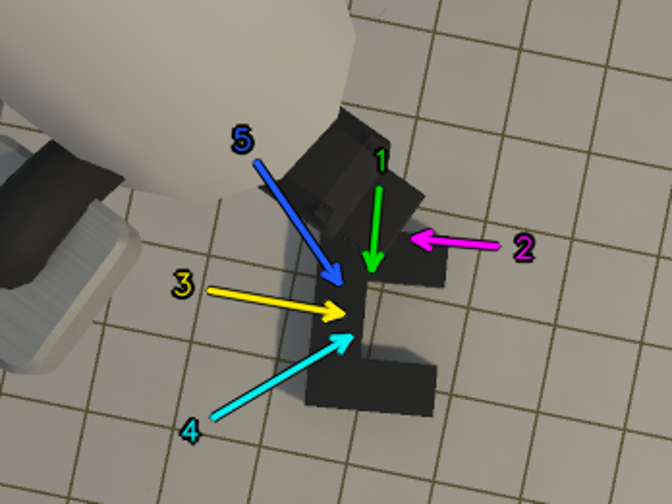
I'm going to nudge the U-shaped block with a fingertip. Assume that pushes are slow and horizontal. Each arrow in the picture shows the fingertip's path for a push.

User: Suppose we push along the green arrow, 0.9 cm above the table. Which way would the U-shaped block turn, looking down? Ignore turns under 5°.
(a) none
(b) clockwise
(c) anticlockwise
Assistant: a
